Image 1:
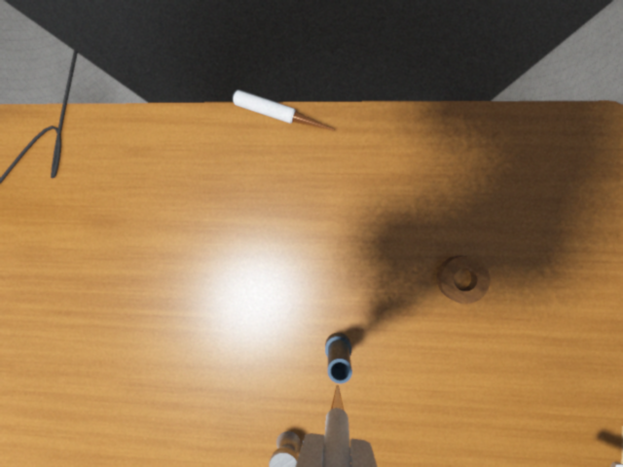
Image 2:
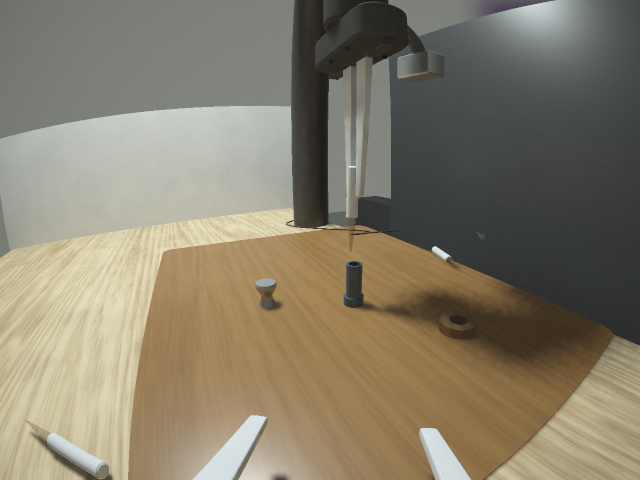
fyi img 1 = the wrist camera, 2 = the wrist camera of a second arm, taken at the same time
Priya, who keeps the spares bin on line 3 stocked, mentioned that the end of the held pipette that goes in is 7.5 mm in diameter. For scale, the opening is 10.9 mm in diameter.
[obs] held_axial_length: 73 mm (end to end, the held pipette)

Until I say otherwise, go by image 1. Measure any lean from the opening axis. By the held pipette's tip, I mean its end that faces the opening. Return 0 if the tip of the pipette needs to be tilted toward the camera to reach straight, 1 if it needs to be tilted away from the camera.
0
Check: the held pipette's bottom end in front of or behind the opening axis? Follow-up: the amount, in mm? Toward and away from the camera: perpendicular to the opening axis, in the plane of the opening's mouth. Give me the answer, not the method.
2.9 mm behind
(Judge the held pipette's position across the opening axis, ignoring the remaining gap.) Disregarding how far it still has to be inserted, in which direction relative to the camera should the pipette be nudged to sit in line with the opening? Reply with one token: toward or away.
toward
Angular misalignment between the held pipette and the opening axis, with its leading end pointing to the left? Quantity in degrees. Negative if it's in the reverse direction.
-1
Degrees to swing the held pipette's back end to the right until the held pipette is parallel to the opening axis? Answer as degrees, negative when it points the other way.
1
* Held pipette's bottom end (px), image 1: (337, 386)
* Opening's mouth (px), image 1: (339, 371)
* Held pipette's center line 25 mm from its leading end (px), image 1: (337, 412)
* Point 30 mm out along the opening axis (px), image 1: (341, 401)
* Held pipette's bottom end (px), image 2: (350, 251)
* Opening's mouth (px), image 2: (354, 263)
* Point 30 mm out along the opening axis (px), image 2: (354, 230)
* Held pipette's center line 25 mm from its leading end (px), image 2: (351, 223)
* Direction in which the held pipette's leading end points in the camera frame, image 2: [-0.02, 0.97, 0.22]
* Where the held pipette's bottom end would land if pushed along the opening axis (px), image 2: (350, 263)
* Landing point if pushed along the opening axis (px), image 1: (337, 376)
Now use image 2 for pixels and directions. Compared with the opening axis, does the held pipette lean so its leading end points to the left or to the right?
Left
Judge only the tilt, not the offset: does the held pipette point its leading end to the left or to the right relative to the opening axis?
Left
